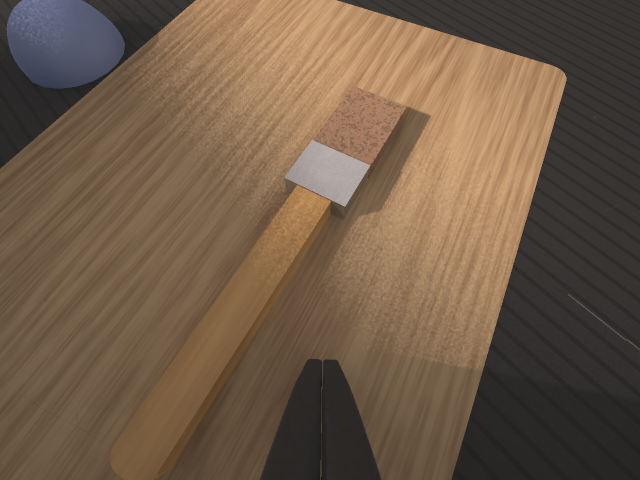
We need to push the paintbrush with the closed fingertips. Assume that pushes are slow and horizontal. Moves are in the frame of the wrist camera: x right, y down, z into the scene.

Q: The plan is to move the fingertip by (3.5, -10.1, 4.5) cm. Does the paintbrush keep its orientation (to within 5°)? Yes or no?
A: Yes

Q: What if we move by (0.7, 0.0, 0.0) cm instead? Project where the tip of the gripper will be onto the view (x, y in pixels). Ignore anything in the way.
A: (341, 372)

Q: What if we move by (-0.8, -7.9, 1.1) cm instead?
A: (301, 167)
